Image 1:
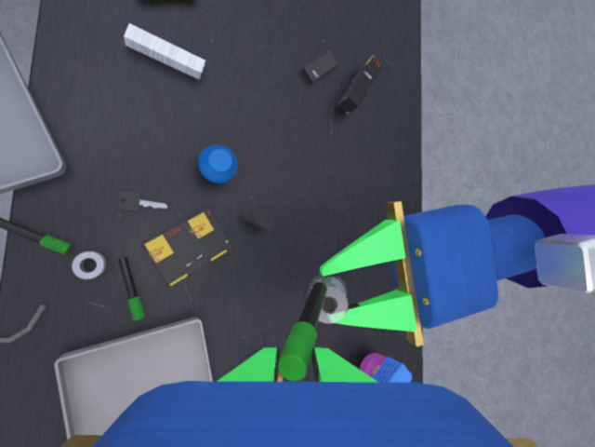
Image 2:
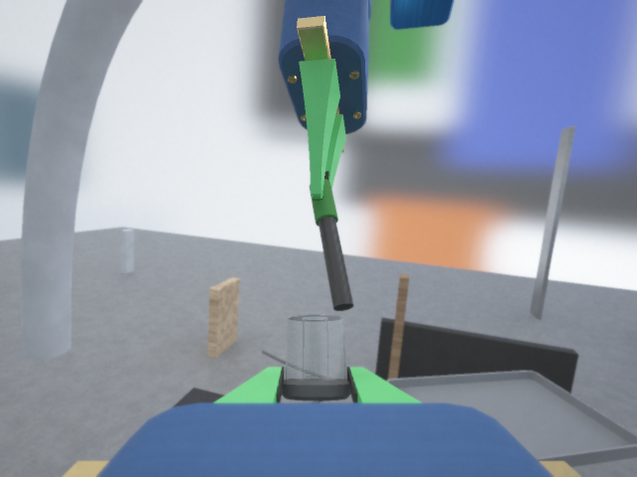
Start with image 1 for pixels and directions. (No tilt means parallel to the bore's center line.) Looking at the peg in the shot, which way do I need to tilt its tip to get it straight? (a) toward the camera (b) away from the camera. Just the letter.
b

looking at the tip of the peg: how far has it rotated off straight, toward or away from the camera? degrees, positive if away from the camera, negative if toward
-9°

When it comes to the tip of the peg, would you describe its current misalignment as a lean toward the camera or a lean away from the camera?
Toward

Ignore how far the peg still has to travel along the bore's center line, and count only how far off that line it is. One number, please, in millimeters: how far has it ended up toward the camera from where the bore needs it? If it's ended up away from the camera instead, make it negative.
+11.7 mm

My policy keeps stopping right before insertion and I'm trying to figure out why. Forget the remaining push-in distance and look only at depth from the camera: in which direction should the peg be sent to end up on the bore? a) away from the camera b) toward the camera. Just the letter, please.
a

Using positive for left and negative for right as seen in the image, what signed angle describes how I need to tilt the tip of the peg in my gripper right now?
10°

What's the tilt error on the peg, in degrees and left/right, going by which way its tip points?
10° right

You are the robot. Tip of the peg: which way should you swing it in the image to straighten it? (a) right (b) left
b

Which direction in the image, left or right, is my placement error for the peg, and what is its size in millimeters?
Left, 4.7 mm
